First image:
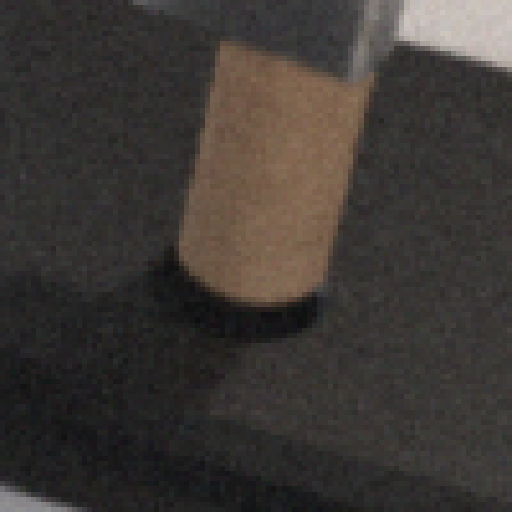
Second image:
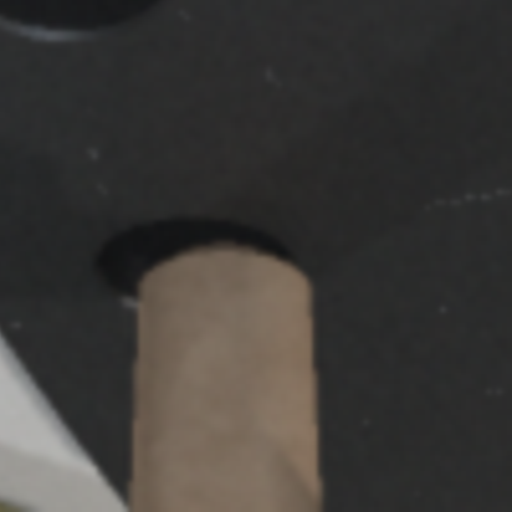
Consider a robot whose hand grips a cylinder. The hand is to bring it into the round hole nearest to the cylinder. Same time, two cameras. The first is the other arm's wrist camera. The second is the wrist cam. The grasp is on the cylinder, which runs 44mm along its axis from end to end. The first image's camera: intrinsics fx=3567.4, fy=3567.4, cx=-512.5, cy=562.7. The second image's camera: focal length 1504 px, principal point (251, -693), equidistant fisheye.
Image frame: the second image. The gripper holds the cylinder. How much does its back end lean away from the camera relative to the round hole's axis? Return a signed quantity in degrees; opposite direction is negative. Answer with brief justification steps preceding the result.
If it were straight, the cylinder would be seen about 58° from end-on
It's seen about 58° from end-on
Its back end leans 58 - 58 = 0°
Final answer: 0

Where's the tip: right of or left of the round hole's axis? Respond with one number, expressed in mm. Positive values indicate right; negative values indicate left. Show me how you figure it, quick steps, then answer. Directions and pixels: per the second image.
Tip at (224, 273), round hole at (195, 271)
Gap along the axis ≈ 0.2 mm
Pushed straight in, it lands at (224, 271)
Its miss has a component of 29.7 px right
Scale that way ≈ 13.02 px/mm
Offset = 29.7 / 13.02 = 2.3 mm
Final answer: 2.3
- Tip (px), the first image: (247, 276)
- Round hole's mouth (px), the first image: (235, 289)
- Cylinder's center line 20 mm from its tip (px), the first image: (291, 84)
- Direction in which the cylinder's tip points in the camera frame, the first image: [-0.05, 0.76, 0.64]
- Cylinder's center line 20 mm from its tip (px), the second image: (225, 497)
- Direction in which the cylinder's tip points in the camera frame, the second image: [-0.01, -0.37, 0.93]
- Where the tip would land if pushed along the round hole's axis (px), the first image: (247, 278)
